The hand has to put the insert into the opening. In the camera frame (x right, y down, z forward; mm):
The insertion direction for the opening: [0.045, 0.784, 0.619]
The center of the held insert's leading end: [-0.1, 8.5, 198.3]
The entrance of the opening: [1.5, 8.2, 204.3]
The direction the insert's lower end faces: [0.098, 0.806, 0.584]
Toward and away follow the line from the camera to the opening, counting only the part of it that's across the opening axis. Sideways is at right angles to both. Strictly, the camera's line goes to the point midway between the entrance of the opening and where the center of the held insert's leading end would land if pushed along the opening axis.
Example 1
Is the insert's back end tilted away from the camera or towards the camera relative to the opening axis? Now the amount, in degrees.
2 degrees away

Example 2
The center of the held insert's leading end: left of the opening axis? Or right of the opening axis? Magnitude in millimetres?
1.6 mm left

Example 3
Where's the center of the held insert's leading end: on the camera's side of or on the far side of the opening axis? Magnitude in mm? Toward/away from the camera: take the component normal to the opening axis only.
4.9 mm to the camera's side

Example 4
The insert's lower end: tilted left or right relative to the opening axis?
Right
